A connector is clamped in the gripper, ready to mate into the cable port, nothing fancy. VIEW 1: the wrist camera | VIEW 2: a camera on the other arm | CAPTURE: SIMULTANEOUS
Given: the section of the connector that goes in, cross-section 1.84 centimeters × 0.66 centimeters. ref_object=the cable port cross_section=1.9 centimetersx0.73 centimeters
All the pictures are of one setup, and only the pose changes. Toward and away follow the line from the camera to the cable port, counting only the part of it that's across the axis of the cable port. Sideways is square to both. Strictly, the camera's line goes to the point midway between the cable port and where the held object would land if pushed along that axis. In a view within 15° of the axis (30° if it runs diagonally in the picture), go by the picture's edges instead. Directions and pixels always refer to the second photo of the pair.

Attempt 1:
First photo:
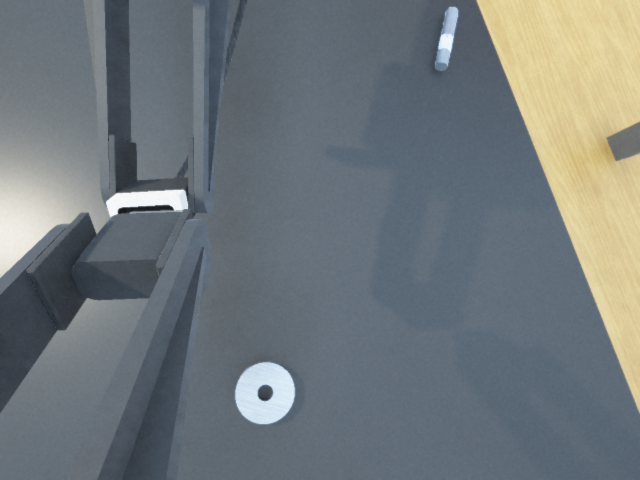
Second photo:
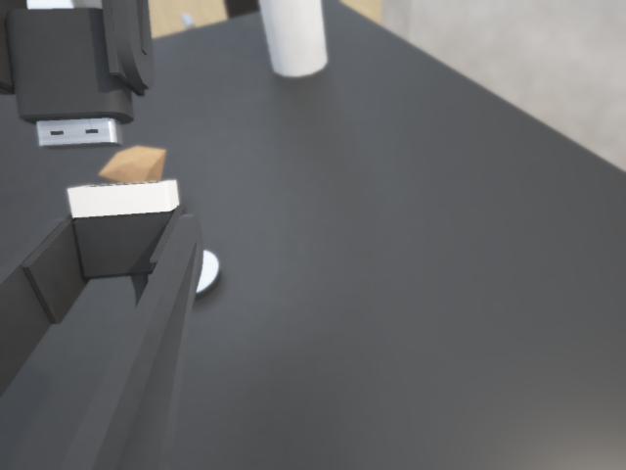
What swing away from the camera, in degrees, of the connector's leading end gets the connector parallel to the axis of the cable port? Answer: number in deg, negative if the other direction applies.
6
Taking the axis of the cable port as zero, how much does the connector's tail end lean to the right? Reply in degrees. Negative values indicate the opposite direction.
3
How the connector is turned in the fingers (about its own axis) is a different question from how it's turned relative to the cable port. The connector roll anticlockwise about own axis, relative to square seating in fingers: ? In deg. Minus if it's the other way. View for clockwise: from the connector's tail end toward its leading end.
0
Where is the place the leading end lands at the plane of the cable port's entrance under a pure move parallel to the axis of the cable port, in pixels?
(89, 186)

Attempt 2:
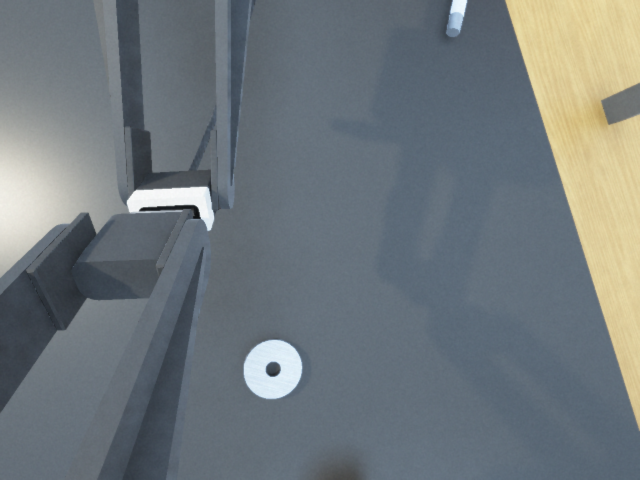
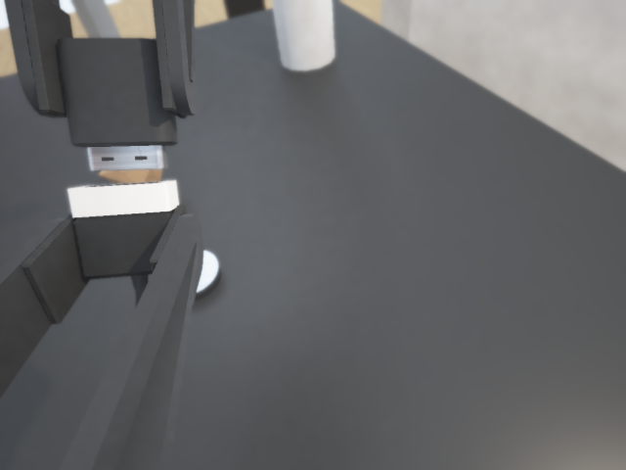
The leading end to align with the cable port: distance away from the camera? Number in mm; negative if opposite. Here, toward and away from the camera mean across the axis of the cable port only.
1.2
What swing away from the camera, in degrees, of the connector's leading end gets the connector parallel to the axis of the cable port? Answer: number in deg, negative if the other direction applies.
0
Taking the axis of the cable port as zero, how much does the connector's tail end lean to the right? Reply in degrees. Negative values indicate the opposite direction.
2
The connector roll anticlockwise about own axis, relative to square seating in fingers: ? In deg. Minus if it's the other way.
0
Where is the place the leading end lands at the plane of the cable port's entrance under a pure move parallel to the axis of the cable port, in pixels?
(132, 184)

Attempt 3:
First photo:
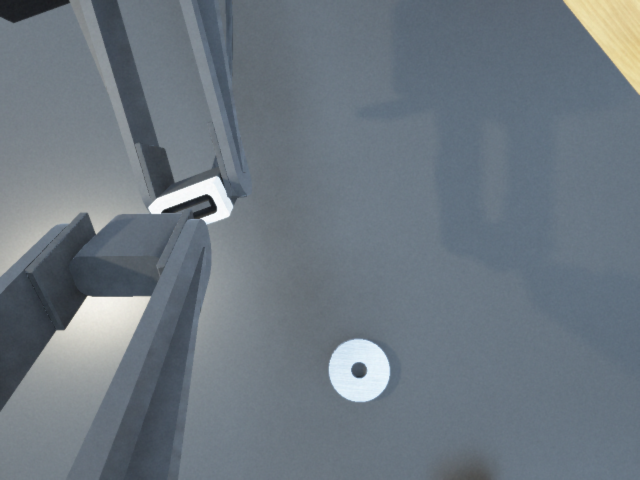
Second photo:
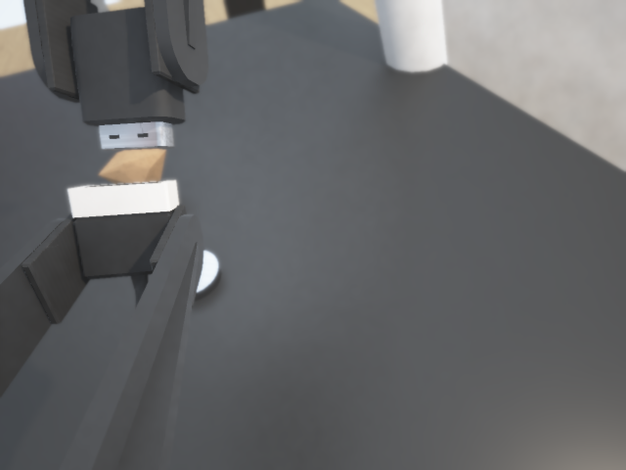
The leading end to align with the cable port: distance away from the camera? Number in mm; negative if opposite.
3.3
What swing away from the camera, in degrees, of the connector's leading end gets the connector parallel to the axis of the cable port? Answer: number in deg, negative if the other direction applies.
1
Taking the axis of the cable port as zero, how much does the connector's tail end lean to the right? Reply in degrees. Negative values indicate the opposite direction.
2
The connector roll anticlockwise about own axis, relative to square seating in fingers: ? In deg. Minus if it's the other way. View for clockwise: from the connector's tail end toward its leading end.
0
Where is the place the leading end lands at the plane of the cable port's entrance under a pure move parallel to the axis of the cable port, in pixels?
(143, 183)

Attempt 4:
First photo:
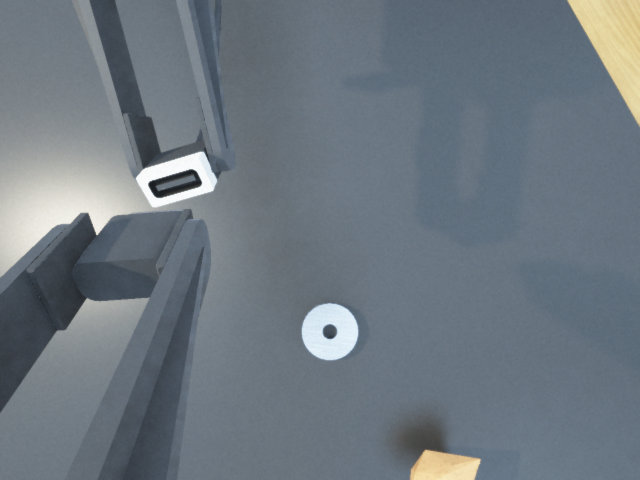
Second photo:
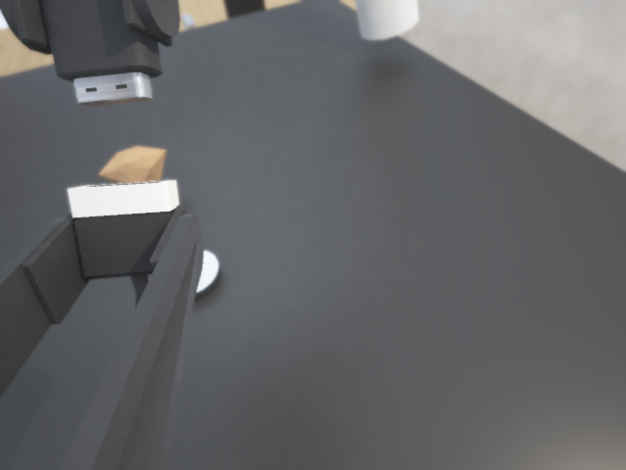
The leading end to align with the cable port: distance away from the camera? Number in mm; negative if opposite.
-2.4
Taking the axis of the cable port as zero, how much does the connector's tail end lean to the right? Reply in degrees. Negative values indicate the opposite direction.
-1
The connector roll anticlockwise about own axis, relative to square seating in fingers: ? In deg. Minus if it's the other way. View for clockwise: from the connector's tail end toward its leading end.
2
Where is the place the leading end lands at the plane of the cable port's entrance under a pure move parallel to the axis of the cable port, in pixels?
(128, 183)

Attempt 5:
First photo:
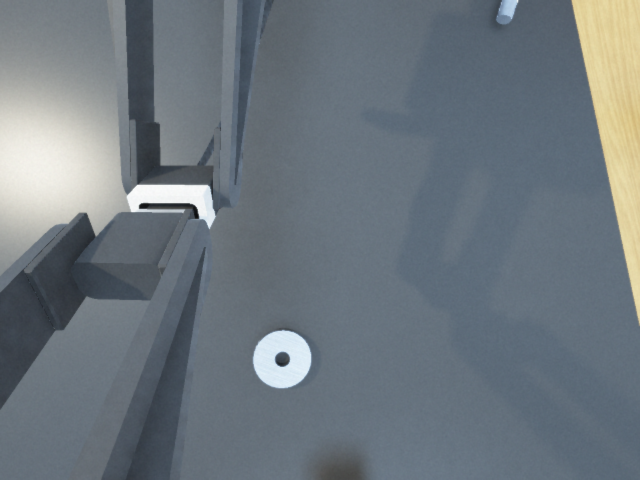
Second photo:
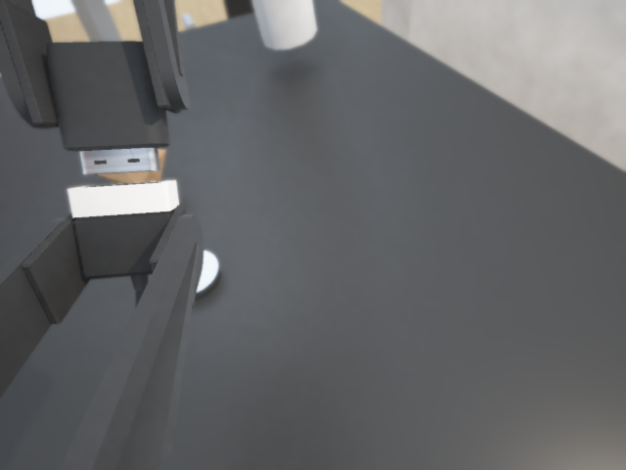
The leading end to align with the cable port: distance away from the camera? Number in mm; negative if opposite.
-0.1
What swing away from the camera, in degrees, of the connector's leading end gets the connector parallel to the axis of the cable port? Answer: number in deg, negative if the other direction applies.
0
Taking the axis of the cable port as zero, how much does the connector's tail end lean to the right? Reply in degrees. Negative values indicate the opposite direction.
0
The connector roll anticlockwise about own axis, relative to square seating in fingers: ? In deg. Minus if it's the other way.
0
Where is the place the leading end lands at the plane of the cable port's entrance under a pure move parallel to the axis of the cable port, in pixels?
(125, 184)
